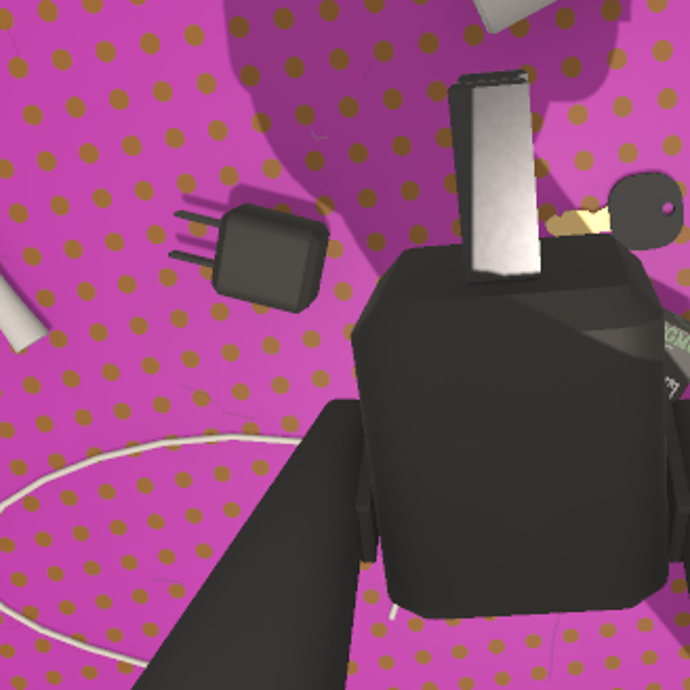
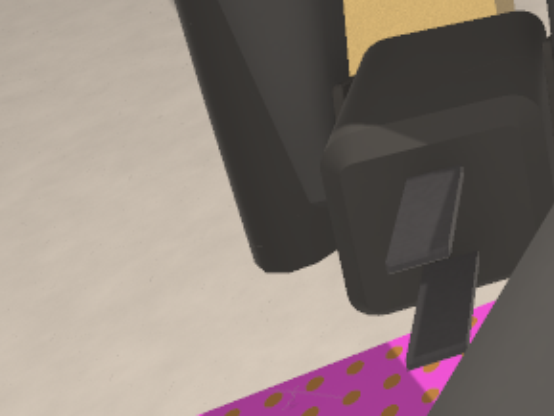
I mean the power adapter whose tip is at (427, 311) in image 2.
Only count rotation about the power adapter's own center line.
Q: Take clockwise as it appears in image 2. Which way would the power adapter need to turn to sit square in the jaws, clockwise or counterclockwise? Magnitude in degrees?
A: 2° counterclockwise
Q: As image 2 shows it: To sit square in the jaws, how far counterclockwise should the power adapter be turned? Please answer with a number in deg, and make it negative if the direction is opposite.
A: 2
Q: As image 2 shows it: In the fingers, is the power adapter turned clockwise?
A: Yes
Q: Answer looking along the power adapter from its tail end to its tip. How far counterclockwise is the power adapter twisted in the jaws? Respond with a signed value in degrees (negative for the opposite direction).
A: 2
